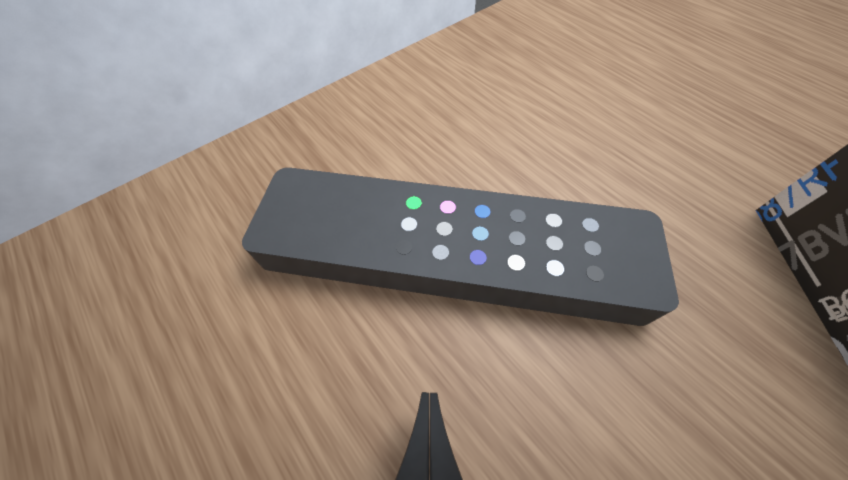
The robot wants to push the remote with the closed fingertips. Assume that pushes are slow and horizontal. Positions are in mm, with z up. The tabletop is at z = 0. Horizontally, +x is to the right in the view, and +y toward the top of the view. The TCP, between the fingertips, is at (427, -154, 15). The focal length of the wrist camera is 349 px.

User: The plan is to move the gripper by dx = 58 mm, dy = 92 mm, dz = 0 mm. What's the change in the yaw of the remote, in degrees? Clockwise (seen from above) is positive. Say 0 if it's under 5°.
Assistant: -31

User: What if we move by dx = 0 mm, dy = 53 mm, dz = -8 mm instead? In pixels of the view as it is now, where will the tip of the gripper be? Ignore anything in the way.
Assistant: (428, 279)

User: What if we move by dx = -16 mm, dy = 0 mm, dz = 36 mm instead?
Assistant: (370, 397)

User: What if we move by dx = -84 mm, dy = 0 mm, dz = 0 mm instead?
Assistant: (192, 409)

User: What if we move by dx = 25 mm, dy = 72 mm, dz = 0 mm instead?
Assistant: (482, 233)

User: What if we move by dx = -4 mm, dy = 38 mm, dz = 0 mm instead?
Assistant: (419, 304)

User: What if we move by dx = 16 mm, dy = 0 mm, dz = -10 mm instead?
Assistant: (471, 411)

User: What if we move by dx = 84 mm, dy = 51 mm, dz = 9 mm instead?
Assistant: (638, 265)
